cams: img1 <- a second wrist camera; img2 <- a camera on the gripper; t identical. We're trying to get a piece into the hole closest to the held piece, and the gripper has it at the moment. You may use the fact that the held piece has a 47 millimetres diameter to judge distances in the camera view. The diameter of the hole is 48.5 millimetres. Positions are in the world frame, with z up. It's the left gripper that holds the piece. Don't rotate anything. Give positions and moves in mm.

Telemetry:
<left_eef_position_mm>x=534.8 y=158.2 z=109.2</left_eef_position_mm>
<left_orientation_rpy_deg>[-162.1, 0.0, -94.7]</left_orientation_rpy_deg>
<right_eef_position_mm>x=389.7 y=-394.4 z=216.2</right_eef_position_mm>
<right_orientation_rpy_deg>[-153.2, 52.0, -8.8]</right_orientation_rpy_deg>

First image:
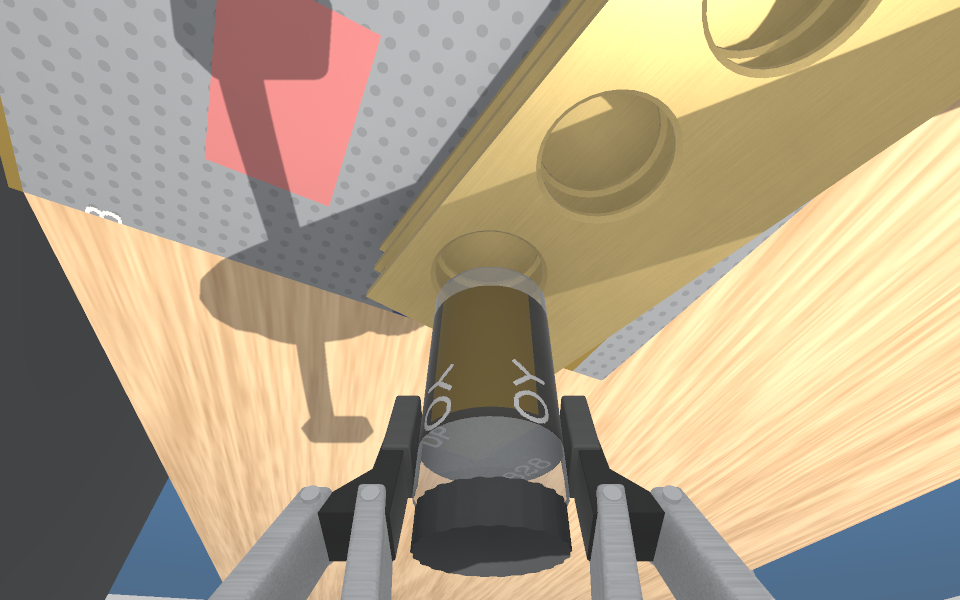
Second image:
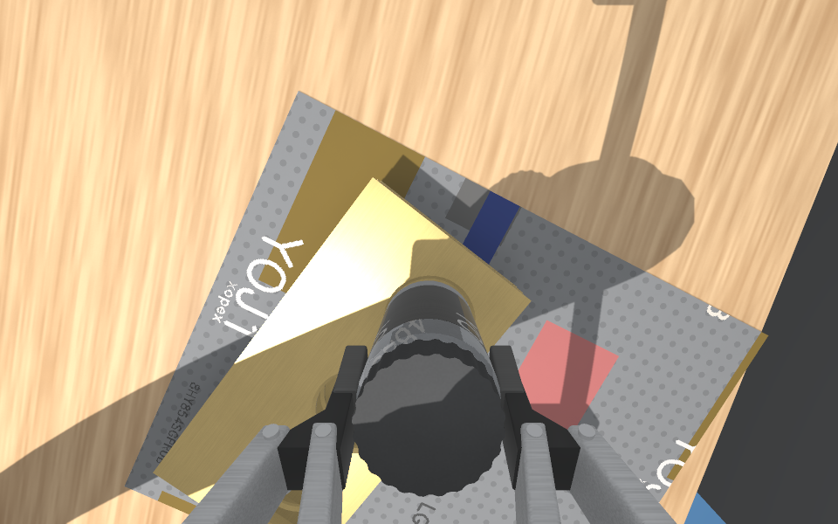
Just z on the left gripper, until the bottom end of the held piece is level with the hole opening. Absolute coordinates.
x=534.8 y=158.2 z=95.3

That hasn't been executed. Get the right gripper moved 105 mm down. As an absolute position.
x=389.7 y=-394.4 z=111.2
